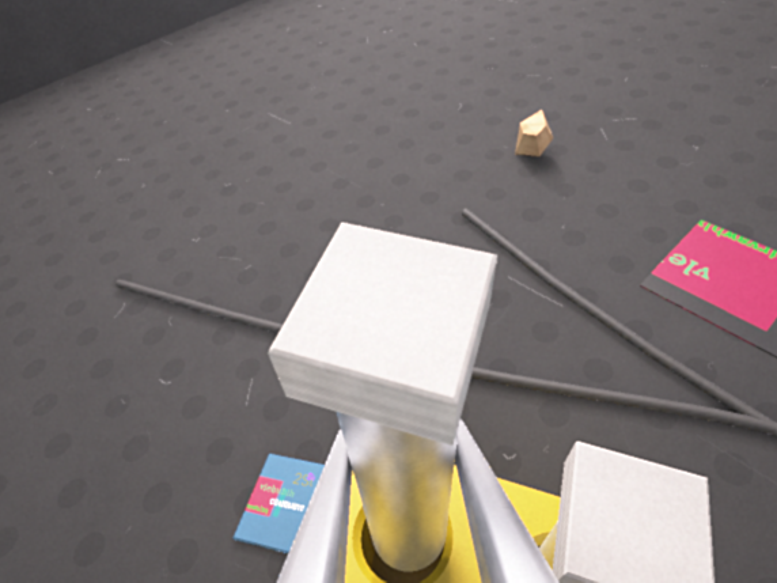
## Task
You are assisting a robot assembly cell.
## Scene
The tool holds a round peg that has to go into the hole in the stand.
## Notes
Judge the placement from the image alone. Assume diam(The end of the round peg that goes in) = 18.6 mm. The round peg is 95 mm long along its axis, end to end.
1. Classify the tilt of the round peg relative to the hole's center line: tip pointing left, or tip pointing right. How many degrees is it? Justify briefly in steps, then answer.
Tip at (408, 529)
50 mm back along its center line: (402, 451)
If it were straight, that would be at (403, 453)
The difference has a component of 0.6 px left
At about 5.63 px/mm, that's 0.6 / 5.63 = 0.1 mm
Its rear end leans asin(0.1 / 50) = 0° that way
Answer: 0 deg
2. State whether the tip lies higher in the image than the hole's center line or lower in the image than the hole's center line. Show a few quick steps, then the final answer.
Tip at (408, 529), hole at (402, 535)
Gap along the axis ≈ 1.5 mm
Pushed straight in, it lands at (409, 531)
Its miss has a component of 3.6 px up in the image
Scale that way ≈ 4.39 px/mm
Offset = 3.6 / 4.39 = 0.8 mm
Answer: Higher
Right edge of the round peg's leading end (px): (441, 529)
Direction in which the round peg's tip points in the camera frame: [0.03, 0.67, 0.74]
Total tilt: 0 deg
